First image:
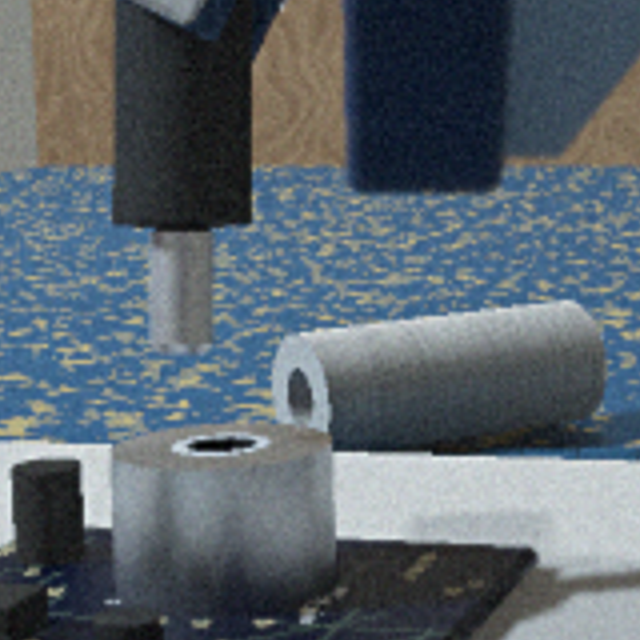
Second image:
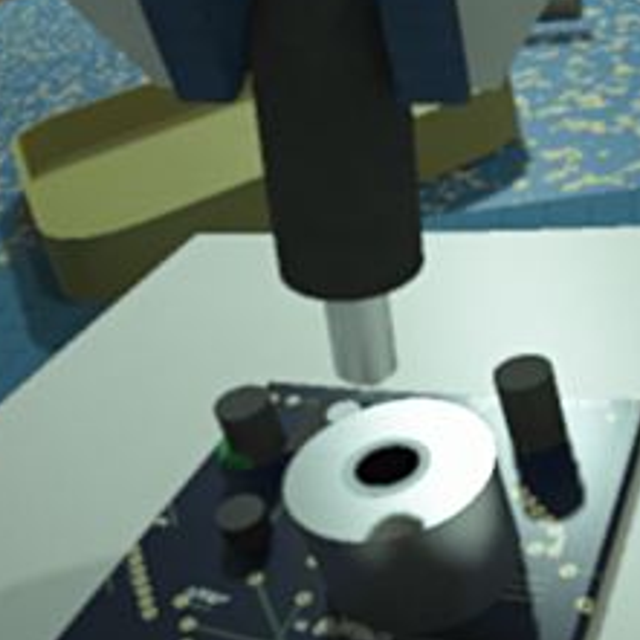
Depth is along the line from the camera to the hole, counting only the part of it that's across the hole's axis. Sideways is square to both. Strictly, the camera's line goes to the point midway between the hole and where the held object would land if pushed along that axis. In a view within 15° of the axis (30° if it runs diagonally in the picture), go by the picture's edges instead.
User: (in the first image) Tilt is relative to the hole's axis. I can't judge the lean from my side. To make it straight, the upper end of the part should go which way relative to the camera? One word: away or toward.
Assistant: toward
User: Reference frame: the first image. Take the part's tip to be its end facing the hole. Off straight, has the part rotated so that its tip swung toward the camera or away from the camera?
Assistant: Toward the camera
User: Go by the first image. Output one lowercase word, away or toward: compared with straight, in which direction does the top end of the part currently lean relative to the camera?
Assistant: away
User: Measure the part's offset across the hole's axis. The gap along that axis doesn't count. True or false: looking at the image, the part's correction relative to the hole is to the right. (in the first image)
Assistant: True
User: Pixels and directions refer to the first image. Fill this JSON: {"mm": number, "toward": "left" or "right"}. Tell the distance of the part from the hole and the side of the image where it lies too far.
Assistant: {"mm": 3, "toward": "left"}
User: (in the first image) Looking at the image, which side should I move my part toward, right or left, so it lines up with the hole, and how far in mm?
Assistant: Right, 3 mm
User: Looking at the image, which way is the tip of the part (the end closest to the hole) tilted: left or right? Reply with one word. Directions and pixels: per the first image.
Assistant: left
